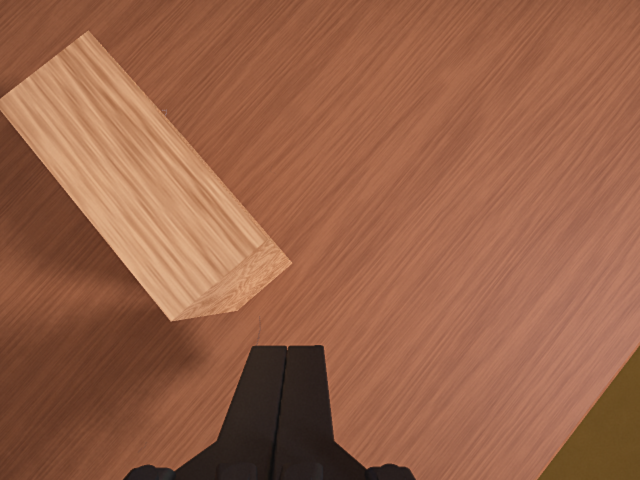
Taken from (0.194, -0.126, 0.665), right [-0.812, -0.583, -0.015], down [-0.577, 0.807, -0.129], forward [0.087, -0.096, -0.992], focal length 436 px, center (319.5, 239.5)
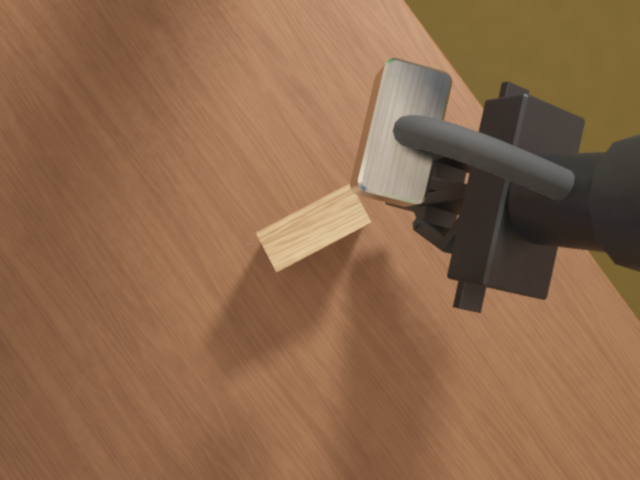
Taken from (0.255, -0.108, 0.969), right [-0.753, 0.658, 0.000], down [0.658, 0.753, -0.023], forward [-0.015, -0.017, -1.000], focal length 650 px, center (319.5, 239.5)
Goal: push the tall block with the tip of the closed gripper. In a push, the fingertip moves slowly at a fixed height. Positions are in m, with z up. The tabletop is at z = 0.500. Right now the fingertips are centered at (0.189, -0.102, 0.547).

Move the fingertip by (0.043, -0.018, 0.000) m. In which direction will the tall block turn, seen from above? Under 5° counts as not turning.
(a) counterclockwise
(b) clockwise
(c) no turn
c

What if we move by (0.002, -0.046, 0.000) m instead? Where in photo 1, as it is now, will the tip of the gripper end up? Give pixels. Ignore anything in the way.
(382, 236)

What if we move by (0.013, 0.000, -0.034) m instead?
(267, 340)

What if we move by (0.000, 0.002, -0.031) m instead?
(293, 369)

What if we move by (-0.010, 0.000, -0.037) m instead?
(322, 378)

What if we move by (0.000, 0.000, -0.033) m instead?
(297, 364)

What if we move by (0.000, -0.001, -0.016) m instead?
(296, 369)
